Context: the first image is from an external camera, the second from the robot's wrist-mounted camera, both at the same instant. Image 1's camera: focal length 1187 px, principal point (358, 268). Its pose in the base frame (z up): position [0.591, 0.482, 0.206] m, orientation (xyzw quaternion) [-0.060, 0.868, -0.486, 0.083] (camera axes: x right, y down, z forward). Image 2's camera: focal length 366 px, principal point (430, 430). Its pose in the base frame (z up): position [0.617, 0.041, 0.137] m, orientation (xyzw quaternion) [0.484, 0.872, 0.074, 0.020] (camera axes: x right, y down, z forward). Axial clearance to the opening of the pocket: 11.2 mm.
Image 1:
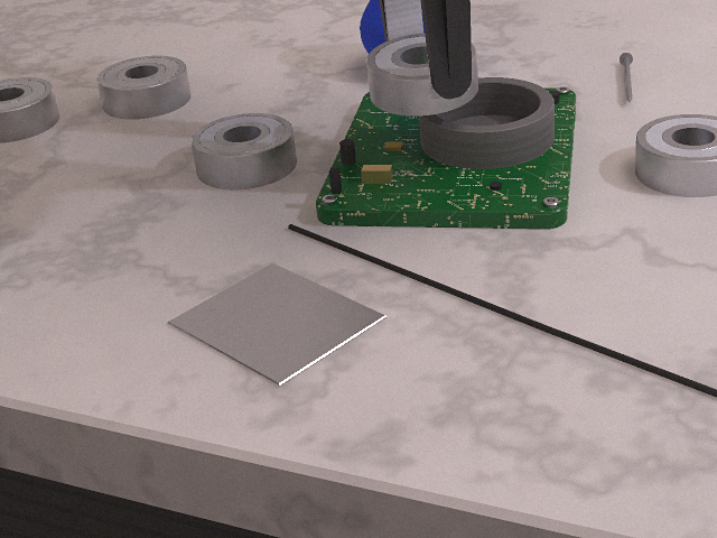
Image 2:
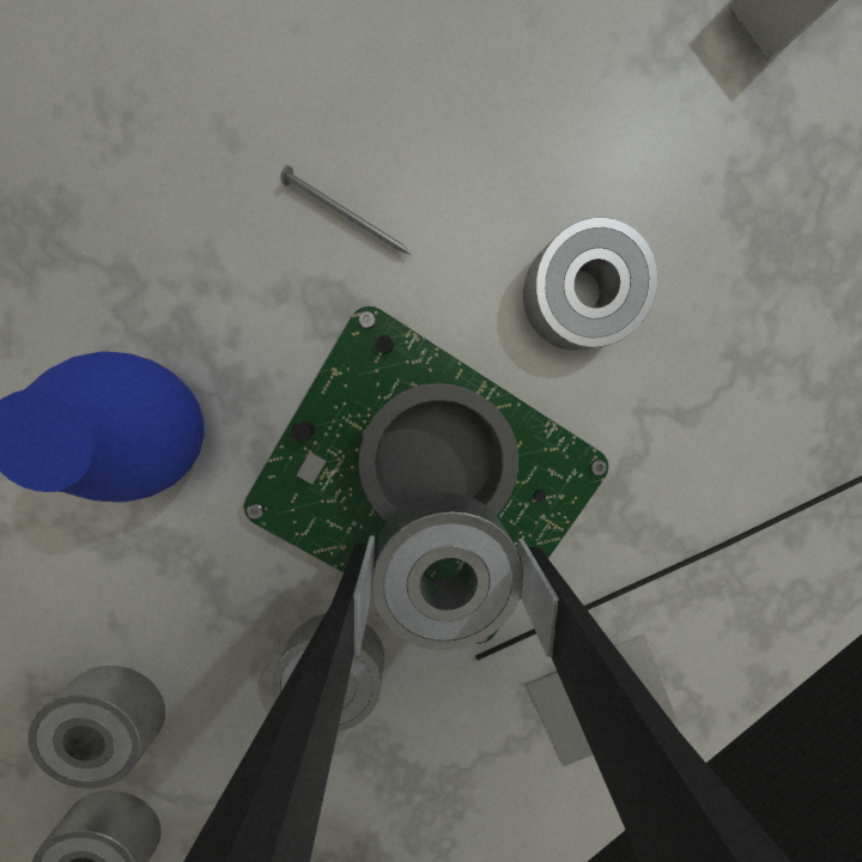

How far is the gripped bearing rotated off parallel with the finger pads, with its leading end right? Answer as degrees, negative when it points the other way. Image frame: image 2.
-3
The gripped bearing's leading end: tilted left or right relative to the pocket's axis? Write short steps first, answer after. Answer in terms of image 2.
Leading end at (442, 555)
10 mm back along its center line: (446, 575)
If it were straight, that would be at (445, 573)
The difference has a component of 1.2 px right
At about 3.64 px/mm, that's 1.2 / 3.64 = 0.3 mm
Its rear end leans asin(0.3 / 10) = 2° that way, so its leading end points left
Final answer: left
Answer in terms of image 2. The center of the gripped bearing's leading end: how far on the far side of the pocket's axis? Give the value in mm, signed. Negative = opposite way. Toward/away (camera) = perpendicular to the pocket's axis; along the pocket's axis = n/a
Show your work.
Image 2: leading end at (442, 555), pocket at (439, 464)
Image 1: leading end at (424, 90), pocket at (485, 102)
Let g be the gap along the axis, d the offset away from image 2's camera, and s the offset to the right in image 2
s ≈ -3.8 mm
In image 2 it looks 26.8 mm out along the axis: 0.25 g + 0.97 d + 0.06 s = 26.8
In image 1 it looks 5.7 mm out along the axis: 0.92 g - 0.23 d - 0.32 s = 5.7
Solving: g = 11.1 mm, d = 25.0 mm
Final answer: 25.0
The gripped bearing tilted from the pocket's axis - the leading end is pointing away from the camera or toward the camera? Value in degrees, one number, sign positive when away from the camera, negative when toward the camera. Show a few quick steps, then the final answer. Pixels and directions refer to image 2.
Leading end at (442, 555)
10 mm back along its center line: (446, 575)
If it were straight, that would be at (445, 573)
The difference has a component of 1.8 px away from the camera
At about 3.38 px/mm, that's 1.8 / 3.38 = 0.5 mm
Its rear end leans asin(0.5 / 10) = 3° that way, so its leading end points toward the camera
Final answer: -3
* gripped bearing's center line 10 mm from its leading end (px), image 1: (421, 65)
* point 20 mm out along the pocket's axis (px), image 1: (484, 53)
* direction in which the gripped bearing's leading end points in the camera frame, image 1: [0.11, 0.82, 0.56]
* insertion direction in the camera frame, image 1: [0.09, 0.85, 0.51]
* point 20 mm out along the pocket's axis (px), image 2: (443, 482)
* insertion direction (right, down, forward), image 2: [-0.04, -0.15, 0.99]
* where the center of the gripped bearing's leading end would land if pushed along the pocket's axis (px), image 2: (440, 539)
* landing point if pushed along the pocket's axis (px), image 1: (425, 118)
